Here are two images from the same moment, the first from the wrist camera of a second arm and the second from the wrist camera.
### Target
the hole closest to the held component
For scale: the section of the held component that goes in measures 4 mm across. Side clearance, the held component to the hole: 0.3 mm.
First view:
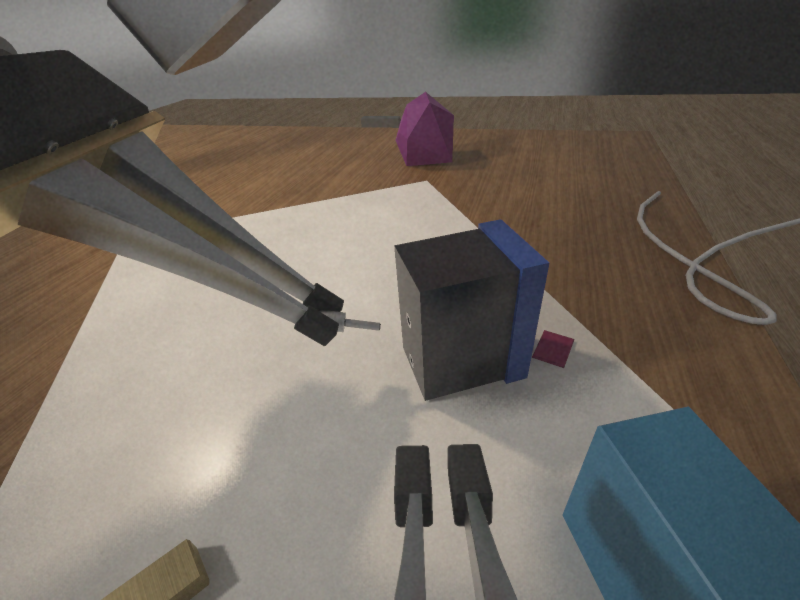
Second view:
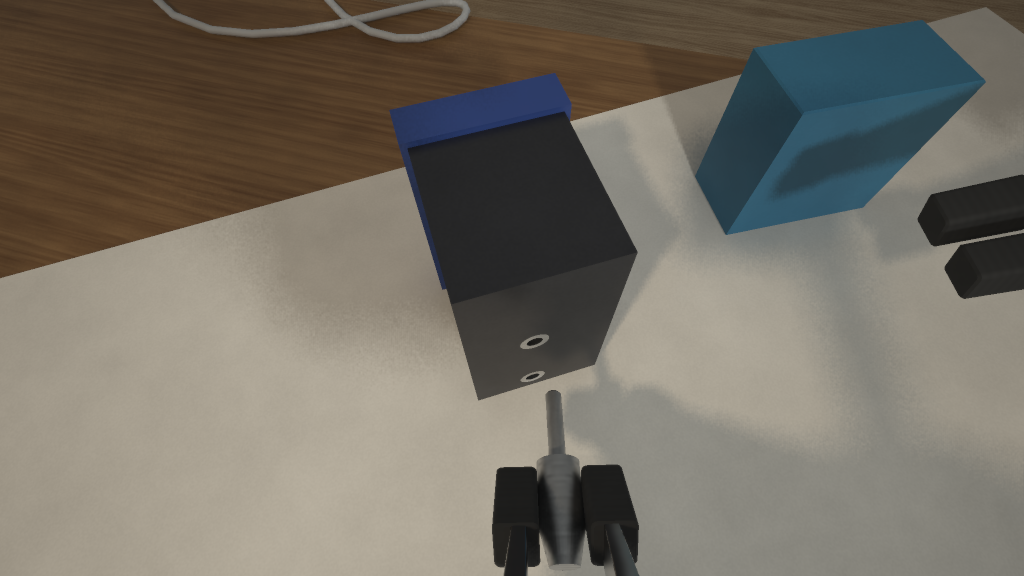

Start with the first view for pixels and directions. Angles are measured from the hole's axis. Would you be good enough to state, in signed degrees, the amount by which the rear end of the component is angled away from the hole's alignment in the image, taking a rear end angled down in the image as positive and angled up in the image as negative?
-20°

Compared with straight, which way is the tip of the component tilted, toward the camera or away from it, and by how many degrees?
Toward the camera, 4°

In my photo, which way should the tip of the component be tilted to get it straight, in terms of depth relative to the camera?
Away from the camera
